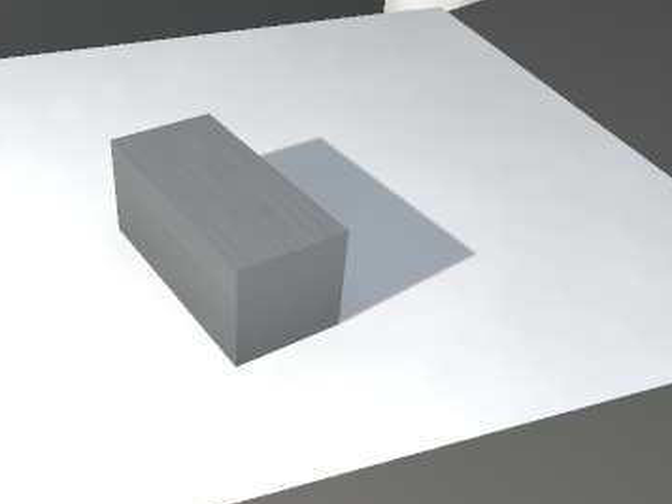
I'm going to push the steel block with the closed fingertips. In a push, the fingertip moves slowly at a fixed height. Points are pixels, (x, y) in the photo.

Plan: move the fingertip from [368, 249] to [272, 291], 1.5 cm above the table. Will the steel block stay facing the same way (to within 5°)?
No
